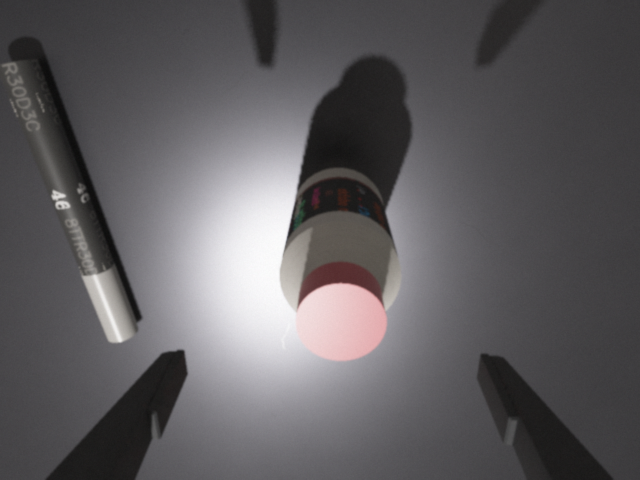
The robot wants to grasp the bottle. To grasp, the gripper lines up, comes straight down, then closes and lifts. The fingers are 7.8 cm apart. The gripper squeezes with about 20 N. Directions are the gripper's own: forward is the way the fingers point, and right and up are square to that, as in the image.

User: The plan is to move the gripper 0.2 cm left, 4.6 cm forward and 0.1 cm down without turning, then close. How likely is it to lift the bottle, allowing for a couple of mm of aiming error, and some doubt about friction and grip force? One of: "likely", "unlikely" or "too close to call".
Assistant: likely
